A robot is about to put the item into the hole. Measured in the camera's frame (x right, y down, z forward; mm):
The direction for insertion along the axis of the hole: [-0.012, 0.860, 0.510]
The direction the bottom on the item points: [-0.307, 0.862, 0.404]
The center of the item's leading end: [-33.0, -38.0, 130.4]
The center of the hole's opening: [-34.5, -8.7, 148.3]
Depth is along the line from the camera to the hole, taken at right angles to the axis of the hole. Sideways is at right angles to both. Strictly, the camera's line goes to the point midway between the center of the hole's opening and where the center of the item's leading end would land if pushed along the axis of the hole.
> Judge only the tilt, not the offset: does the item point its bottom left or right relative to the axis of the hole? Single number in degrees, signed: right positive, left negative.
-18

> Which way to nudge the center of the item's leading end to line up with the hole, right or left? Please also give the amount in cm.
0.10 cm left

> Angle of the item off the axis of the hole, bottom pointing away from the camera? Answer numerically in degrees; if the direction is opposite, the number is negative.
-1

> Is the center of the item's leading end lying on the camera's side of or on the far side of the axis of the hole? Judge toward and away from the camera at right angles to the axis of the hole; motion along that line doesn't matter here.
camera's side
